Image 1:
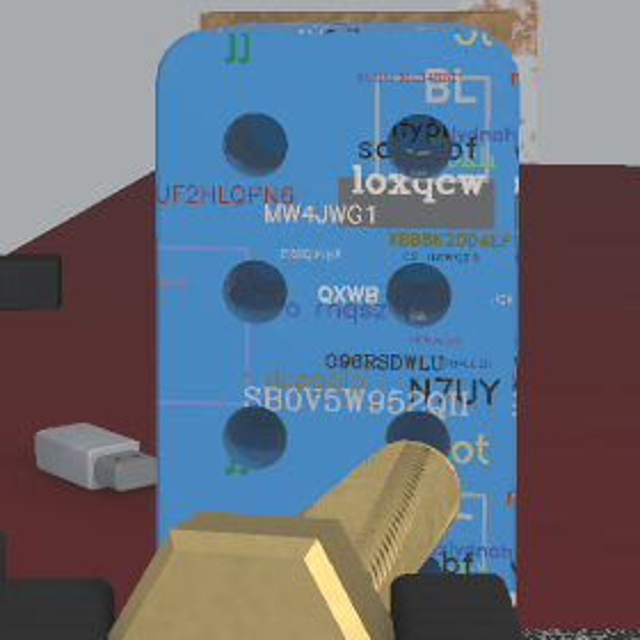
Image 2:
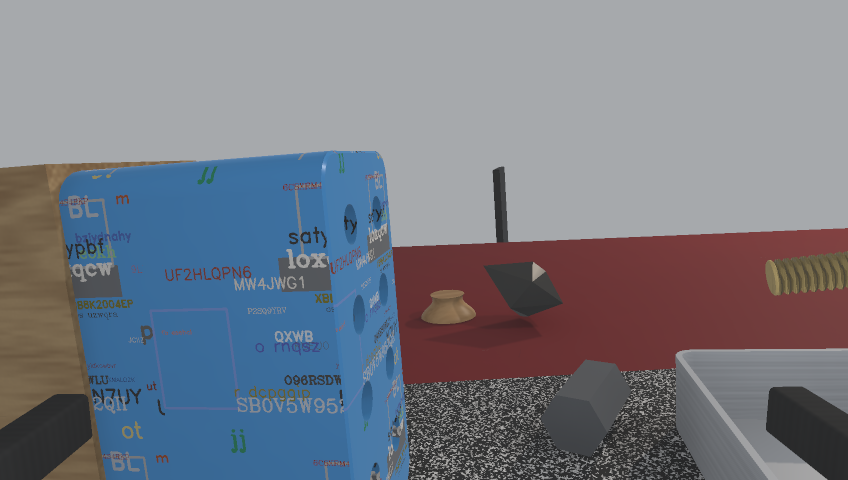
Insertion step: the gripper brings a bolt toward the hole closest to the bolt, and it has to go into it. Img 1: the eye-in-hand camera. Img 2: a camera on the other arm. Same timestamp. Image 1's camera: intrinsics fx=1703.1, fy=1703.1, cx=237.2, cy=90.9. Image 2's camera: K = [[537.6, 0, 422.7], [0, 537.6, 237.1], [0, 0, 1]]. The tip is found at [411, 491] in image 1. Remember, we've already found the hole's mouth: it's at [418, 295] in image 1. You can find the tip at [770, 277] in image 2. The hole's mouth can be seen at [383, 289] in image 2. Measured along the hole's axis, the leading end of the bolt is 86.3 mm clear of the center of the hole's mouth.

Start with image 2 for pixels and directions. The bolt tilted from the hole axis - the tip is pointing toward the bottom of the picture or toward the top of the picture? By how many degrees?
Down, 4.8°

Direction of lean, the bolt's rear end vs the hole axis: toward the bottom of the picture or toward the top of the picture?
Up

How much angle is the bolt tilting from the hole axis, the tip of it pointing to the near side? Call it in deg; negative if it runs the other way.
-9.7

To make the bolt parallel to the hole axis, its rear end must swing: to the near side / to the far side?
Far side
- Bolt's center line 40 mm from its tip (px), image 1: [298, 608]
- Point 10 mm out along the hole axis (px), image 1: [417, 309]
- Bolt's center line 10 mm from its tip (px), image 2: [825, 272]
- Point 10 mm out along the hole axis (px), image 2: [423, 288]
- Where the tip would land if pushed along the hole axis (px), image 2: [383, 289]
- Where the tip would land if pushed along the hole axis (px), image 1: [418, 294]
